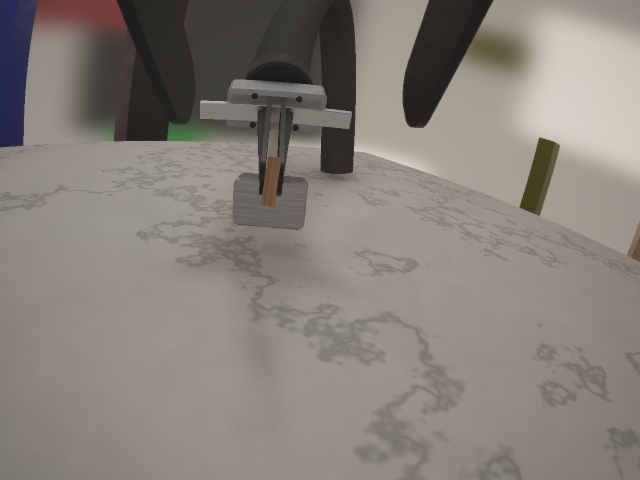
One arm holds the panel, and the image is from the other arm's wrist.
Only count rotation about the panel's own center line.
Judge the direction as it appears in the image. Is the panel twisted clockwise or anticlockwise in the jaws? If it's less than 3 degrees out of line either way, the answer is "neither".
Clockwise

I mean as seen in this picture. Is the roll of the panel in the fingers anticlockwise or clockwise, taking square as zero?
Clockwise

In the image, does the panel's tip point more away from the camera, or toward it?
Toward

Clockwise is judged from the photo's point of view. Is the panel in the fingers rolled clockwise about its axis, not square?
Yes
